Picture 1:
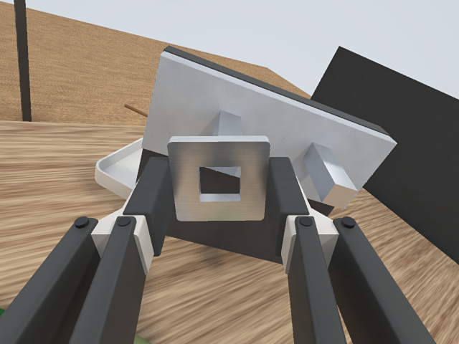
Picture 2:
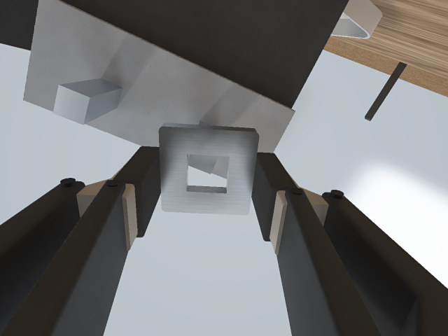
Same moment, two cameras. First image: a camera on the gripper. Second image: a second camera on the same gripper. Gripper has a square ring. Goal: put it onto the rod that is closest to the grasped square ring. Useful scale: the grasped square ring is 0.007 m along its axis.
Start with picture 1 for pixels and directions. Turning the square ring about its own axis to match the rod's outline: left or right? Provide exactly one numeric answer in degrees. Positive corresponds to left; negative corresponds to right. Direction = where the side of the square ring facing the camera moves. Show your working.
Across its leading end, its midline runs from (174, 178) to (265, 177)
Matched to the rod, that would run from (175, 164) to (261, 190)
So it's rolled about 20° left
=> -20
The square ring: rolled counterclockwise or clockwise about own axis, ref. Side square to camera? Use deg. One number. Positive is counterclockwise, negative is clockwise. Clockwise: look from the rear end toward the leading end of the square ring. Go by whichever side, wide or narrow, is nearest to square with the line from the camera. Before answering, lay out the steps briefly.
Across its leading end, its midline runs from (174, 178) to (265, 177)
Square to the camera, that would run from (174, 176) to (265, 179)
So it's rolled about 3° counterclockwise
=> 3
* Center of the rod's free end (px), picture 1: (225, 161)
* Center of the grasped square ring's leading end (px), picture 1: (219, 177)
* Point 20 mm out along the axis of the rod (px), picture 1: (225, 181)
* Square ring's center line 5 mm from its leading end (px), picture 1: (219, 182)
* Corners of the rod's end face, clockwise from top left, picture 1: (217, 145), (244, 154), (234, 176), (208, 168)
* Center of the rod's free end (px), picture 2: (203, 157)
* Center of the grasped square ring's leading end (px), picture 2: (207, 168)
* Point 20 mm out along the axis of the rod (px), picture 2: (202, 170)
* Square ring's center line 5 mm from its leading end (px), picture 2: (207, 172)
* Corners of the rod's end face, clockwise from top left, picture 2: (195, 140), (221, 151), (210, 174), (185, 164)
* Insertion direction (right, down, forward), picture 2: [-0.04, -0.38, 0.92]
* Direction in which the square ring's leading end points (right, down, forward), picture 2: [-0.02, -0.42, 0.91]
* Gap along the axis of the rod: 16.9 mm
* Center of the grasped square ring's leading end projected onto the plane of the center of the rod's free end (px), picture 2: (208, 158)
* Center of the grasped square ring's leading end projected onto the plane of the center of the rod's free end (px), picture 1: (220, 161)
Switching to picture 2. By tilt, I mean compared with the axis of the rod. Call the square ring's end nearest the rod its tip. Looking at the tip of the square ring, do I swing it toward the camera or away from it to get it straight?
Away
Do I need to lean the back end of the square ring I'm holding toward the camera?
Yes.
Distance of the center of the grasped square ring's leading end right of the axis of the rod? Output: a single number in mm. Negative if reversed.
3.0
